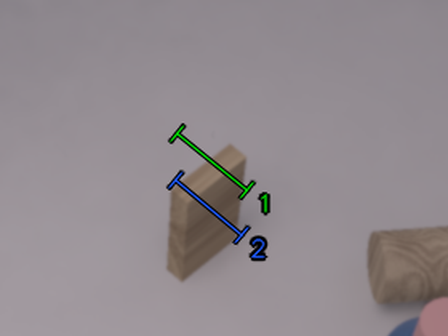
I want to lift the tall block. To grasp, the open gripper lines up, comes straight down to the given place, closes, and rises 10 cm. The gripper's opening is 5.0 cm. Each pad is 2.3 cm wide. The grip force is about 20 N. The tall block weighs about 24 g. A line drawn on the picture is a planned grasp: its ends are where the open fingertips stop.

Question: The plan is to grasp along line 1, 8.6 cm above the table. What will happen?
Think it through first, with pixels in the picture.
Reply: Open fingertips: [177, 133] and [246, 190]
Way in: clear.
Between the pads: nothing. They close 1.1 cm short of it.
Answer: The fingers miss it, and close on air.
